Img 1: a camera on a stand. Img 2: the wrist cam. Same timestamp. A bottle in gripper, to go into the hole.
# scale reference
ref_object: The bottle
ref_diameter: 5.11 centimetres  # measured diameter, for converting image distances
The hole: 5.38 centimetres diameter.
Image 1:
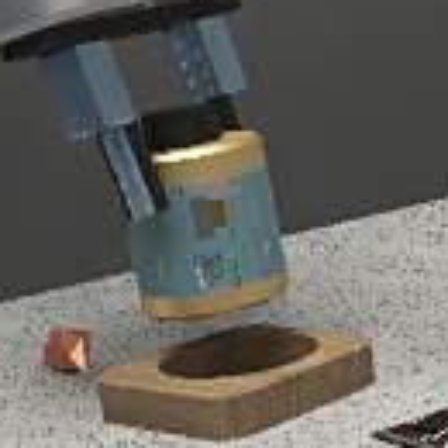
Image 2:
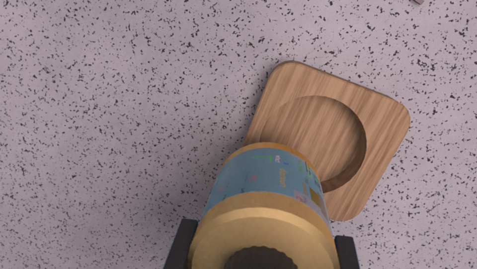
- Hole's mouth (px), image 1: [239, 355]
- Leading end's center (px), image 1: [218, 302]
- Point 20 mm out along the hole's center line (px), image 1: [230, 298]
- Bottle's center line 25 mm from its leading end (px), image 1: [203, 233]
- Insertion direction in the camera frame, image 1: [0.09, 0.96, 0.25]
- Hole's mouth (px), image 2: [311, 147]
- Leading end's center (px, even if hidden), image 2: [267, 188]
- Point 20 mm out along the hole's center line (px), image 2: [315, 162]
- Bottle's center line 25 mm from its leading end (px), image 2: [265, 218]
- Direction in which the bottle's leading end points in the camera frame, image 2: [0.12, -0.36, 0.93]
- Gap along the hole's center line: 13.1 mm
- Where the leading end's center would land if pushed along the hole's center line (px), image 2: [268, 176]
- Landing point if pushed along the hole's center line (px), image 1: [223, 338]
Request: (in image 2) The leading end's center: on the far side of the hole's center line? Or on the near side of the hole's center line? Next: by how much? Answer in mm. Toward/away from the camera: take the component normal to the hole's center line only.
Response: 15.1 mm to the far side
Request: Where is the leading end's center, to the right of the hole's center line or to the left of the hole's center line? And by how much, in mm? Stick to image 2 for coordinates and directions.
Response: 23.3 mm left
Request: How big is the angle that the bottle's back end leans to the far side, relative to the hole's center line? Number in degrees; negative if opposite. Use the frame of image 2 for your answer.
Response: +2.9
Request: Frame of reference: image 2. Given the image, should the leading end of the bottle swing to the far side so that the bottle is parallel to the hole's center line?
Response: Yes
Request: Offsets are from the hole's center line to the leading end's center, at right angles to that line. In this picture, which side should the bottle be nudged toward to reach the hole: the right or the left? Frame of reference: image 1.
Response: It should be nudged toward the right.
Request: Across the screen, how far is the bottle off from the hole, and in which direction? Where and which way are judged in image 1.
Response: 4.3 mm to the left
